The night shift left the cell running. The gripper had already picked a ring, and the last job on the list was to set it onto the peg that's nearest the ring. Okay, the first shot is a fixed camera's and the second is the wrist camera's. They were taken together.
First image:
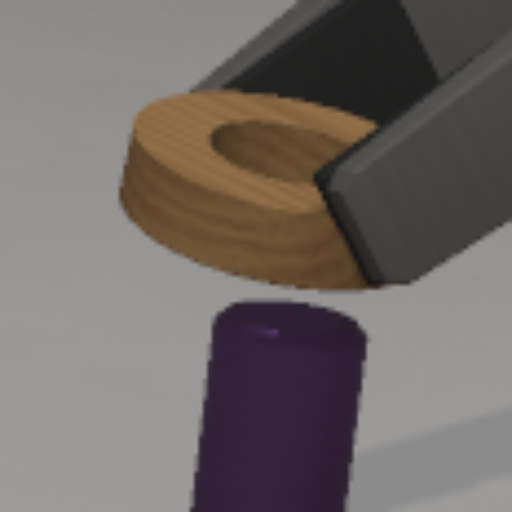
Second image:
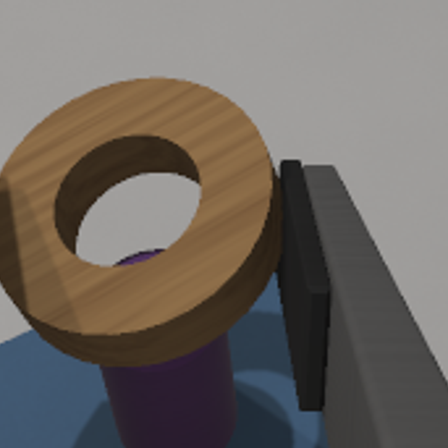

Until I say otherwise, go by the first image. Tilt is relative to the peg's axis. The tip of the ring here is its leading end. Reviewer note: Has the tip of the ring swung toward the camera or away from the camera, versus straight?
The tip has swung 9° away from the camera.

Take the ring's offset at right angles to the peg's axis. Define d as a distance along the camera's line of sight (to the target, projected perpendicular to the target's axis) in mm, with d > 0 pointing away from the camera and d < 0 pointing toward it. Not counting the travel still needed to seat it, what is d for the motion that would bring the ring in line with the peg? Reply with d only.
1.6

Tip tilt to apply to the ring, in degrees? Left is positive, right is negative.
-5°

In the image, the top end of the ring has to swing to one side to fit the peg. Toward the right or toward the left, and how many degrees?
Toward the left, 5°

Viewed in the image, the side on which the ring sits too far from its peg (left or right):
Left

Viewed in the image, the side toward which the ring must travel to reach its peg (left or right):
Right

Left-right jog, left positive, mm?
-3.0 mm
